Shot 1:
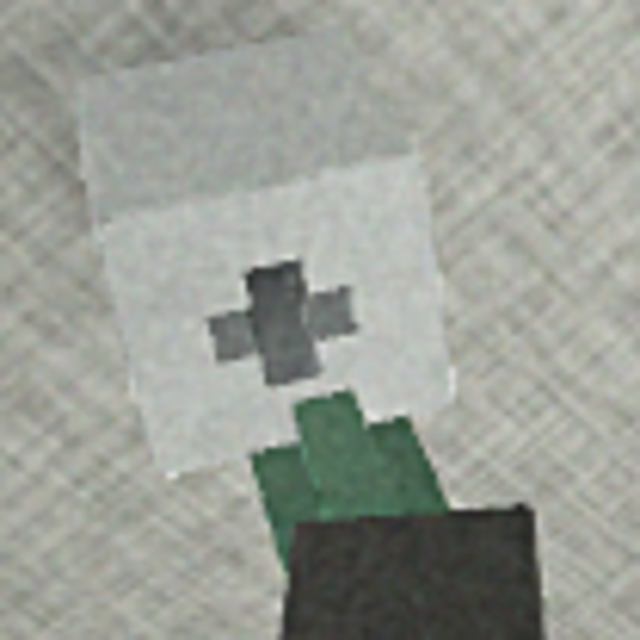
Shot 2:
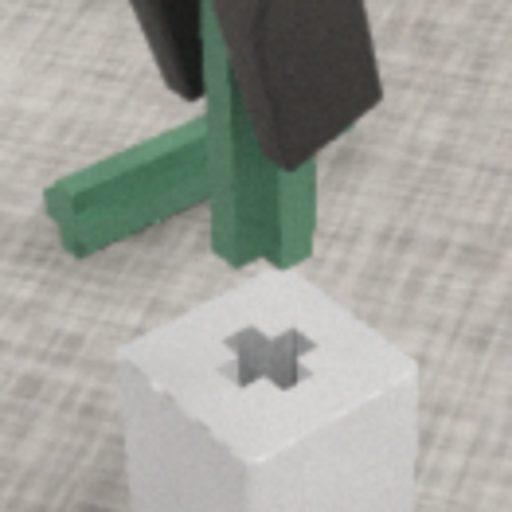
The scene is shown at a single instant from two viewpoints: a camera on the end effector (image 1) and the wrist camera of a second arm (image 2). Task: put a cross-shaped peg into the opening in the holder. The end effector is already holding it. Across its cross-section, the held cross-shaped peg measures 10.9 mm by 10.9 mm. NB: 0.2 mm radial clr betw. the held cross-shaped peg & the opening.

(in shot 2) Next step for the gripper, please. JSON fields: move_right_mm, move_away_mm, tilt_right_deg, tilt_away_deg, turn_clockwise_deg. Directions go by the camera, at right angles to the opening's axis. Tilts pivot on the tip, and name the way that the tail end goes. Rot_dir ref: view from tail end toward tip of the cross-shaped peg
{"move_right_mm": 0.0, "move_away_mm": 0.0, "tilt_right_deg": 0, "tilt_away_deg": 0, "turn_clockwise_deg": 0}

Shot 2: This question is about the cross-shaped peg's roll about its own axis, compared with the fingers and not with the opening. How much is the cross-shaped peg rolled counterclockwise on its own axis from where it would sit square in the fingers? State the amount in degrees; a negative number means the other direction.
0

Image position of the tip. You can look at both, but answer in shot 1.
(332, 457)

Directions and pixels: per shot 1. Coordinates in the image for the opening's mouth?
(284, 325)

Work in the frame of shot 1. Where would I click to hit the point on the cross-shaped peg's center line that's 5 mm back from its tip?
(350, 504)

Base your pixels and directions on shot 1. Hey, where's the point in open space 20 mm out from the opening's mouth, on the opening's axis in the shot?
(345, 490)

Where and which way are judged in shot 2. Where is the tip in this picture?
(264, 240)

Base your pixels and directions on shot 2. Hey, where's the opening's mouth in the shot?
(267, 357)

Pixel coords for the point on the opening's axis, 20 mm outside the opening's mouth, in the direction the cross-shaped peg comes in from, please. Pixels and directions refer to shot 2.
(263, 213)

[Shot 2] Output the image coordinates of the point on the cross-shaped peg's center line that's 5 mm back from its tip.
(263, 202)

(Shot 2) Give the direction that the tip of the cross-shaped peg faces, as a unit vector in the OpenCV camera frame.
[0.03, 0.75, 0.66]

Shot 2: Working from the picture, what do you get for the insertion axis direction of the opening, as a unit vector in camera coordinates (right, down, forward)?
[0.03, 0.75, 0.66]

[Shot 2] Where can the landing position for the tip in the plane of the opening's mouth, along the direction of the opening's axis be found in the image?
(267, 357)

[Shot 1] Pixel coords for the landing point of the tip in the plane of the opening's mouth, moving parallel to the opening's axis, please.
(284, 325)
